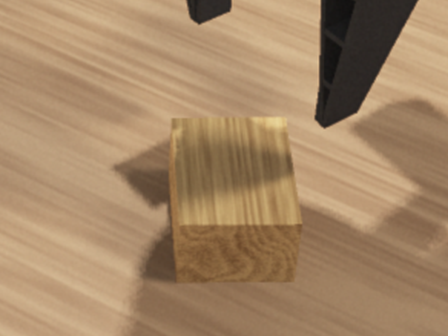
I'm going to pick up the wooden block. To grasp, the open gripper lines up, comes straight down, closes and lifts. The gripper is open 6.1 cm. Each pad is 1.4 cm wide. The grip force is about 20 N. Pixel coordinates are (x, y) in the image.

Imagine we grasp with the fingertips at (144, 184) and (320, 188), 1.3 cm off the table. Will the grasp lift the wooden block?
Yes.
